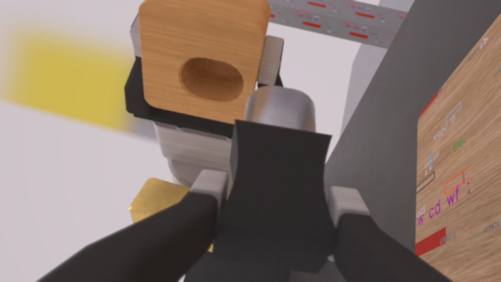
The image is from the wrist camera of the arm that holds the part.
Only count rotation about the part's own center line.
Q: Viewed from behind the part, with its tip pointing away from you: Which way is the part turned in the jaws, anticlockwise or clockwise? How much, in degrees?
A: clockwise, 5 degrees
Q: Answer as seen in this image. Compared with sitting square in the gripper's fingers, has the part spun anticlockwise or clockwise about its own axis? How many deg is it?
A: clockwise, 5 degrees
